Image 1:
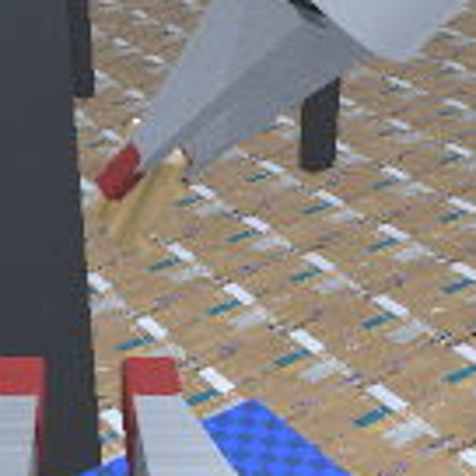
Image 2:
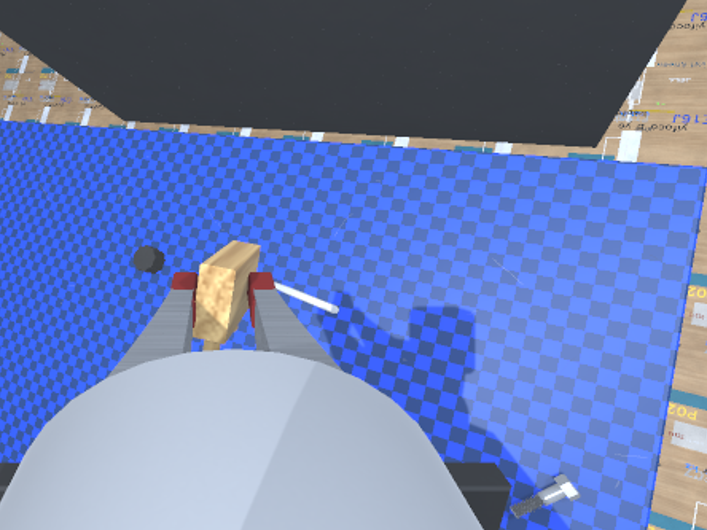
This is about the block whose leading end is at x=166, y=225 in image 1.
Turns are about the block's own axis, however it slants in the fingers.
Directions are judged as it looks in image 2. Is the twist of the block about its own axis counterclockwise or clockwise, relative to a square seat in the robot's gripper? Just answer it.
clockwise
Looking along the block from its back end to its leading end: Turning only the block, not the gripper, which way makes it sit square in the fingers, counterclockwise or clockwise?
counterclockwise
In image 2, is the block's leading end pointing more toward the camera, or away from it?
away
